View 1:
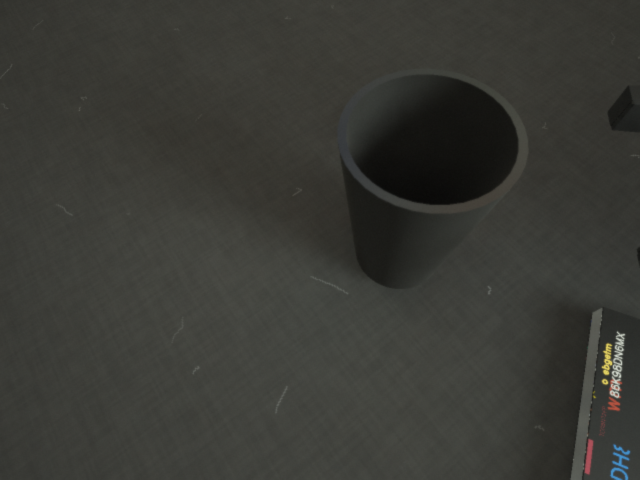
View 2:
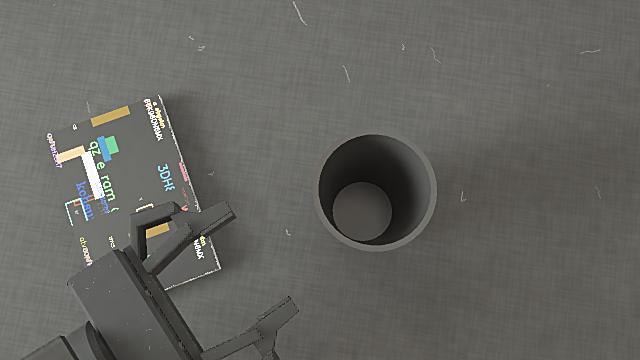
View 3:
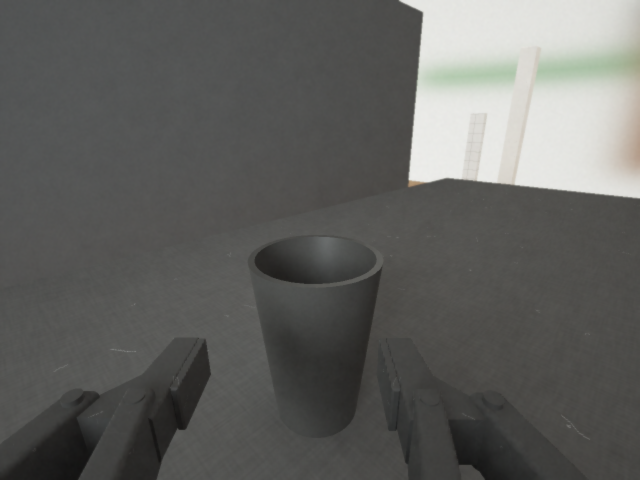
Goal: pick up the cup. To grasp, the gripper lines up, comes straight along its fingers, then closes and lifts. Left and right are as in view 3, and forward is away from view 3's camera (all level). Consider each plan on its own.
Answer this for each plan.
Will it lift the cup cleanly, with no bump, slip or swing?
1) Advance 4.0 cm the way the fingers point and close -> No.
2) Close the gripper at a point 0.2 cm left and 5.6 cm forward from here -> No.
